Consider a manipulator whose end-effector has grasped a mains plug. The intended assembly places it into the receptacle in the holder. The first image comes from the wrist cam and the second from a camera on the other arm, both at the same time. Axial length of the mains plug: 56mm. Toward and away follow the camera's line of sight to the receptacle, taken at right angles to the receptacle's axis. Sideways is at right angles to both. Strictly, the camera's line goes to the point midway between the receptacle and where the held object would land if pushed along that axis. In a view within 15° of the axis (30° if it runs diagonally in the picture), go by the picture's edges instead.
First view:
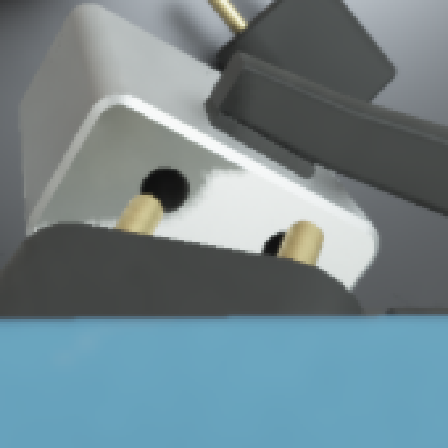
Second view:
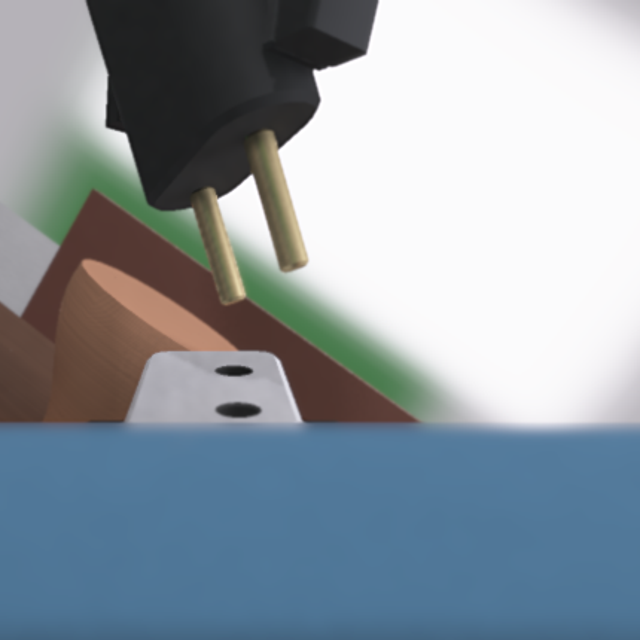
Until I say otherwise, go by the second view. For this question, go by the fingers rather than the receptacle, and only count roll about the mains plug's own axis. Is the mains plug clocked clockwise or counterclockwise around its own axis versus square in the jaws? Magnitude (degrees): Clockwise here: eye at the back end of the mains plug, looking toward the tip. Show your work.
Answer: Across its tip, its midline runs from (250, 289) to (273, 284)
Square in the fingers, that would run from (251, 289) to (273, 284)
So it's rolled about 2° clockwise
=> clockwise, 2°
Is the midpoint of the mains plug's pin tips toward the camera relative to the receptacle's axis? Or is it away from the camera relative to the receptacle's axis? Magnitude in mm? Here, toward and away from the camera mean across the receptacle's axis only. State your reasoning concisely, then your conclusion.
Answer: The second view: tip at (262, 286), receptacle at (236, 388)
The first view: tip at (224, 221), receptacle at (225, 222)
Let g be the gap along the axis, d the offset away from the second view's camera, and s the offset to the right in the second view
s ≈ 3.7 mm
In the second view it looks 15.6 mm out along the axis: 0.95 g + 0.31 d - 0.01 s = 15.6
In the first view it looks -0.1 mm out along the axis: 0.44 g - 0.77 d - 0.47 s = -0.1
Solving: g = 14.5 mm, d = 6.1 mm
=> away, 6.1 mm
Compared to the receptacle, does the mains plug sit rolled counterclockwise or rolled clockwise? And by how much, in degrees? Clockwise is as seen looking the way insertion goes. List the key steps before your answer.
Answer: Across its tip, its midline runs from (250, 289) to (273, 284)
Matched to the receptacle, that would run from (249, 291) to (275, 282)
So it's rolled about 29° counterclockwise
=> counterclockwise, 29°
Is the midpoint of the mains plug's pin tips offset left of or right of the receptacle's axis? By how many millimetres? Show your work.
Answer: Tip at (262, 286), receptacle at (236, 388)
Gap along the axis ≈ 14.4 mm
Pushed straight in, it lands at (259, 377)
Its miss has a component of 23.2 px right
Scale that way ≈ 6.35 px/mm
Offset = 23.2 / 6.35 = 3.7 mm
=> right, 3.7 mm
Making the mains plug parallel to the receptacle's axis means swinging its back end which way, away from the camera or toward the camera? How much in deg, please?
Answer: toward, 16°
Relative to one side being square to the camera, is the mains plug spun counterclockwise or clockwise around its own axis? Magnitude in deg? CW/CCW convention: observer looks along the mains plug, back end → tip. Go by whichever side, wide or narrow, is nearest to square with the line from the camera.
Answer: counterclockwise, 33°
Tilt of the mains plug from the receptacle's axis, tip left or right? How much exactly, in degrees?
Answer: right, 18°
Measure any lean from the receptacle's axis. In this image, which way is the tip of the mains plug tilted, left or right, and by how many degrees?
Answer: Right, 18 degrees
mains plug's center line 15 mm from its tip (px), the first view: (192, 288)
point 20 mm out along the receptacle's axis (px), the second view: (238, 253)
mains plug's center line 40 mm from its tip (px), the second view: (185, 25)
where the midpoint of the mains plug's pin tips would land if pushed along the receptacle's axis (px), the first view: (204, 177)
